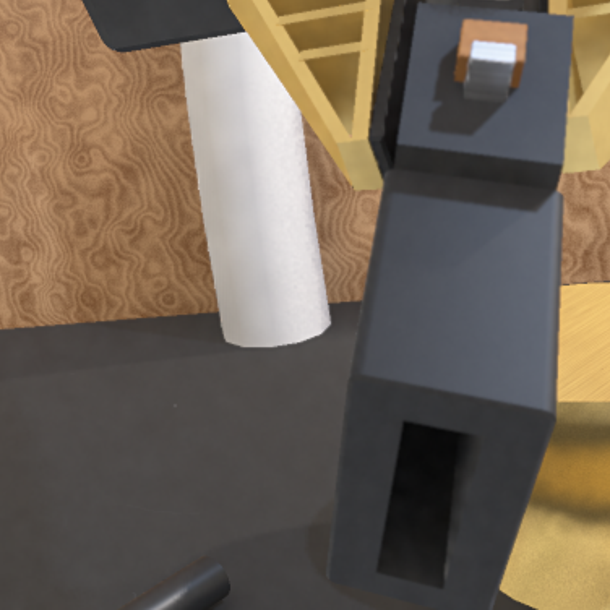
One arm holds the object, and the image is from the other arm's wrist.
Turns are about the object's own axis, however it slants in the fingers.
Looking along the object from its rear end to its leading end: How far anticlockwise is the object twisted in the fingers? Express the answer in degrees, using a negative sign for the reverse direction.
19

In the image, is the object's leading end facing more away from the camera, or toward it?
Toward

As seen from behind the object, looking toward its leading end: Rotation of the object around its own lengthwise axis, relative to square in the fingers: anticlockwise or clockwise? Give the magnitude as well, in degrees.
Anticlockwise, 19°

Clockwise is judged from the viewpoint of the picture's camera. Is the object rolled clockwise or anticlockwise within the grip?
Clockwise
